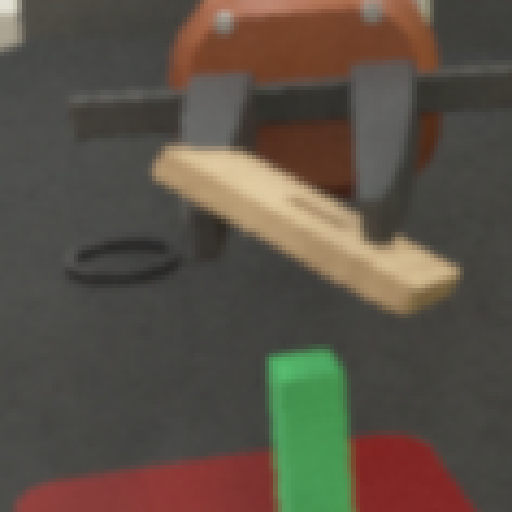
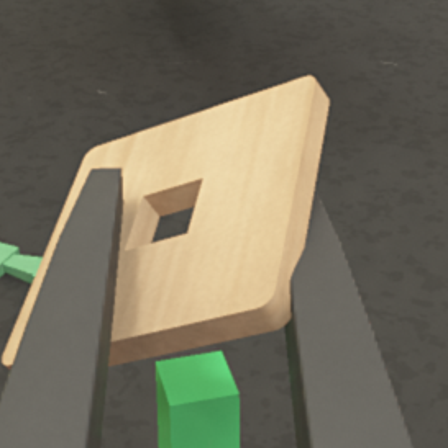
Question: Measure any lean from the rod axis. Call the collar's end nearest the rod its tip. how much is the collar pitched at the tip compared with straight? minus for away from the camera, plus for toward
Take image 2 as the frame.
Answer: -9°

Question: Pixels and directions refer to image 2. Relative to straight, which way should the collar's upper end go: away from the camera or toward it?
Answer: Its upper end should go away from the camera.

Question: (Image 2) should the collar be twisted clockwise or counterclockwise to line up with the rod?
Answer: counterclockwise

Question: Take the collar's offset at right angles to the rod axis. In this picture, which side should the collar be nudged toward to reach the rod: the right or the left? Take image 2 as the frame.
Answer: It should be nudged toward the right.

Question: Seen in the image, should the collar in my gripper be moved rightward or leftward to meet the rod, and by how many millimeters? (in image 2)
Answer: Rightward, 1.7 mm

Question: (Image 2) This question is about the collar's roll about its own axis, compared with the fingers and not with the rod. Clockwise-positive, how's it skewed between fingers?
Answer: +14°

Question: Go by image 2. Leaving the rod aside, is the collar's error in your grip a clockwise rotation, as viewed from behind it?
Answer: Yes

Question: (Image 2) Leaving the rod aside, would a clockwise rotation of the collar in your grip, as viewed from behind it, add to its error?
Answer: Yes

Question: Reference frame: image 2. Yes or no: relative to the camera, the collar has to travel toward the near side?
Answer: Yes

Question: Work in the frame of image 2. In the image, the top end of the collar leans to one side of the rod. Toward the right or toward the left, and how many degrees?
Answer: Toward the left, 31°

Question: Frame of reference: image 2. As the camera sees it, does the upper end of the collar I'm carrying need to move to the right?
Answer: Yes

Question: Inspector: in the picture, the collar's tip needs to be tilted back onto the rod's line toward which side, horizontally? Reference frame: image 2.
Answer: Left
